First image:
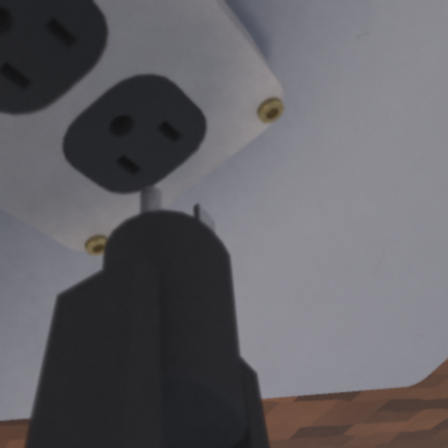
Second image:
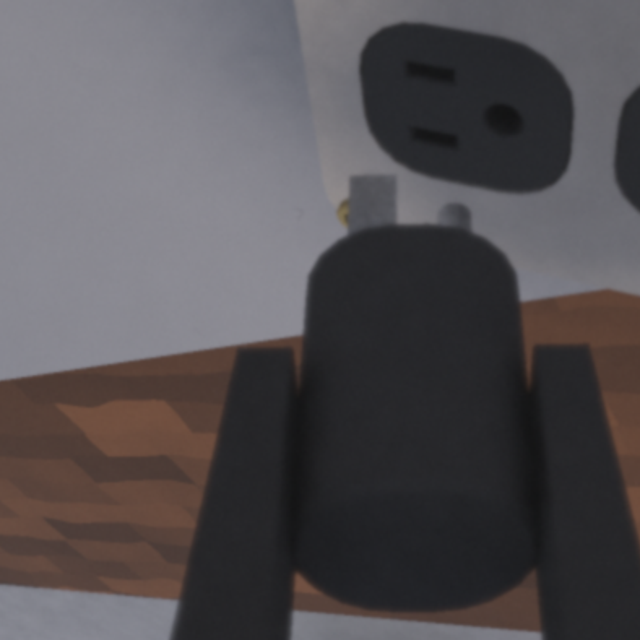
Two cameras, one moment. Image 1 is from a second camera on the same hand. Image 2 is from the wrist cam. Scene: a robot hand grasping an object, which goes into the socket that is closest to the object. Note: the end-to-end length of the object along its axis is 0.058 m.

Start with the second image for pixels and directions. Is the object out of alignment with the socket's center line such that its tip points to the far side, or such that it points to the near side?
Far side

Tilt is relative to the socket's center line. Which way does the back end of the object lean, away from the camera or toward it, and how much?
Toward the camera, 15 degrees.

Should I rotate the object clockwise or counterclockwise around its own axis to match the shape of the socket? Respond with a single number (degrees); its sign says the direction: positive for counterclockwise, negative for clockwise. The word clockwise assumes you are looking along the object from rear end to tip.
1

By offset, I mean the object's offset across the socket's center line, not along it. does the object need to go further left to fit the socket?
no

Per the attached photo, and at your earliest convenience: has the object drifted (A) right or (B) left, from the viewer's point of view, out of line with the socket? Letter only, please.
B

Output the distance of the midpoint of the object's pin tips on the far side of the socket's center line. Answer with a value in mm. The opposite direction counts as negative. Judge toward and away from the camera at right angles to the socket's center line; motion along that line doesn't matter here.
-1

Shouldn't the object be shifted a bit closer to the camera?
No
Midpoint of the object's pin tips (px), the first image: (166, 211)
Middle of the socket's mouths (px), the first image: (136, 138)
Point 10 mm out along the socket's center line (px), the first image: (150, 168)
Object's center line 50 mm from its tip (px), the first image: (170, 387)
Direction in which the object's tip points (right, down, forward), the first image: [-0.01, -0.75, 0.66]
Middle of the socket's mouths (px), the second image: (465, 113)
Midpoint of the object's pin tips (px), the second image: (411, 214)
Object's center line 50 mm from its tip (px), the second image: (414, 496)
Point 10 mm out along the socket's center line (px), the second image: (444, 160)
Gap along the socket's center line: 22 mm
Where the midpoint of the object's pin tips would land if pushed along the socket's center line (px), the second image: (459, 107)
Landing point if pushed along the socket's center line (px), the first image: (135, 143)
